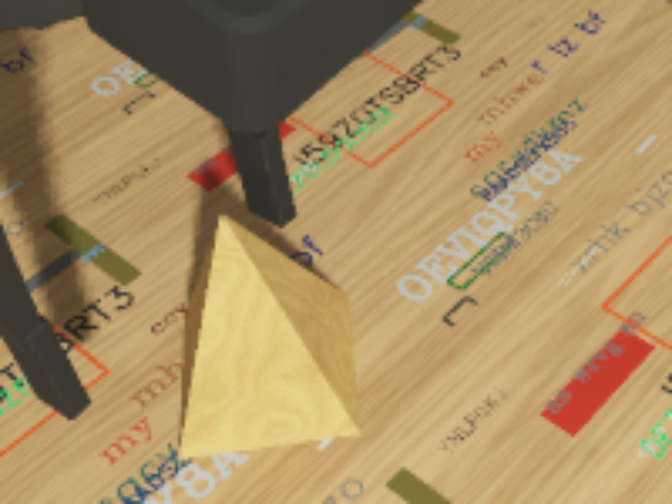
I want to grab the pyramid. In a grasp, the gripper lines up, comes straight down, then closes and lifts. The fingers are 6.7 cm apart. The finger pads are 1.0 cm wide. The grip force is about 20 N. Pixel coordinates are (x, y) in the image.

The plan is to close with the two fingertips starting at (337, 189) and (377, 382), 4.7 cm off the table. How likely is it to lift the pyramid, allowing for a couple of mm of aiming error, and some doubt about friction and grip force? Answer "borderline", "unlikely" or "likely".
unlikely
